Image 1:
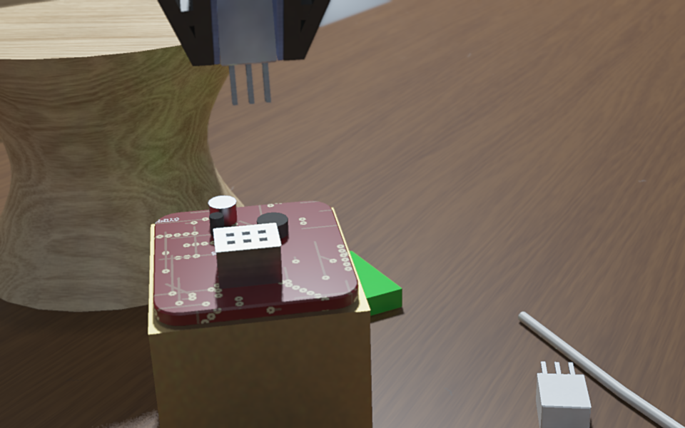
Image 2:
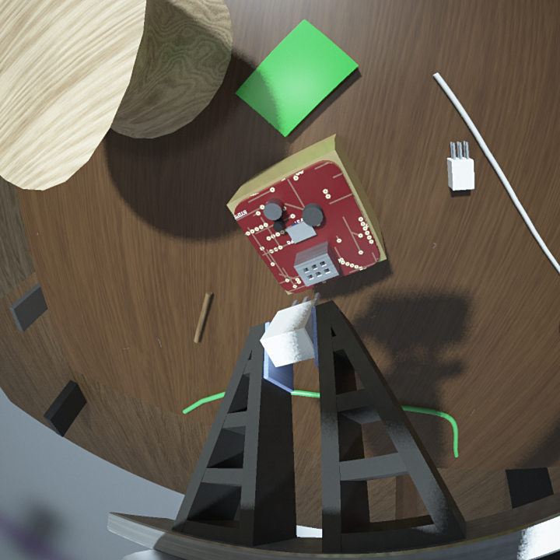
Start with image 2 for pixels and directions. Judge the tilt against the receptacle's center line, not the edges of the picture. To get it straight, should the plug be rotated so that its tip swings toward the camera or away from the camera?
Toward the camera
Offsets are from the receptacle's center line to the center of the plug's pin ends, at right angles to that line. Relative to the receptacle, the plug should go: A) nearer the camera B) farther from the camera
B
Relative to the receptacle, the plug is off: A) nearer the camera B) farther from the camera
A
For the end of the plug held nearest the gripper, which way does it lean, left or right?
left
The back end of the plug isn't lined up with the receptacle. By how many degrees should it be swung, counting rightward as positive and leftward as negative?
+8°
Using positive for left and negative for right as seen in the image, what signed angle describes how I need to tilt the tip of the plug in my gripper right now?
8°
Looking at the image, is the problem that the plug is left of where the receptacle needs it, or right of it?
It's left of it.
